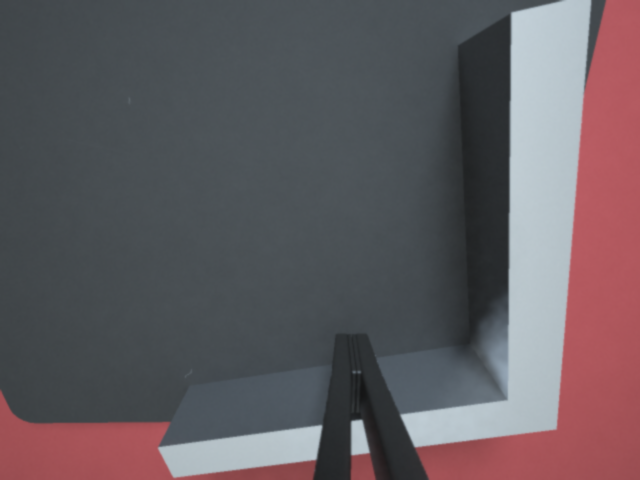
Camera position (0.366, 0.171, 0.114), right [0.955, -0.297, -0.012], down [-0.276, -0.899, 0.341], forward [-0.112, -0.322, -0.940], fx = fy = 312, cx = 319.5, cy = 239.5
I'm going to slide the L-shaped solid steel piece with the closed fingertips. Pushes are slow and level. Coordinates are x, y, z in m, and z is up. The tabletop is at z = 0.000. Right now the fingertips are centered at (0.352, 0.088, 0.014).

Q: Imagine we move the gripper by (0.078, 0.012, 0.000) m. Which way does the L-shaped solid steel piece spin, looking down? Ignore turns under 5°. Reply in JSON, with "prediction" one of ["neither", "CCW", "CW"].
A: {"prediction": "neither"}

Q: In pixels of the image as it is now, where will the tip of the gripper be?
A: (552, 273)
